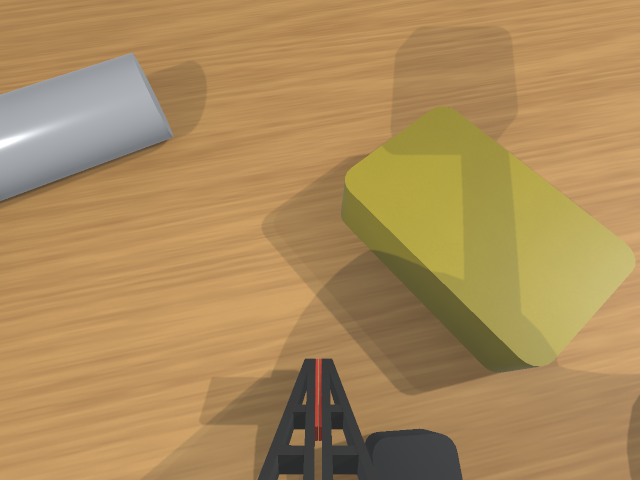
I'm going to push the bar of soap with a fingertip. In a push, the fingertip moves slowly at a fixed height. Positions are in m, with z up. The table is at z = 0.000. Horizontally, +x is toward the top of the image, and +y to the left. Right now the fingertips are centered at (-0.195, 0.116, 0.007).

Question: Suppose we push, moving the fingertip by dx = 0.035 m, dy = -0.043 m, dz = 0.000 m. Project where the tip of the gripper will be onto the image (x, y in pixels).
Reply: (436, 264)

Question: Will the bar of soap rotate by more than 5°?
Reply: No.

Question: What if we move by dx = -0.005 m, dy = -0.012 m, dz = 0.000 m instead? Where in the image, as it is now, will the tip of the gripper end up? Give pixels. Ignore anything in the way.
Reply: (356, 381)
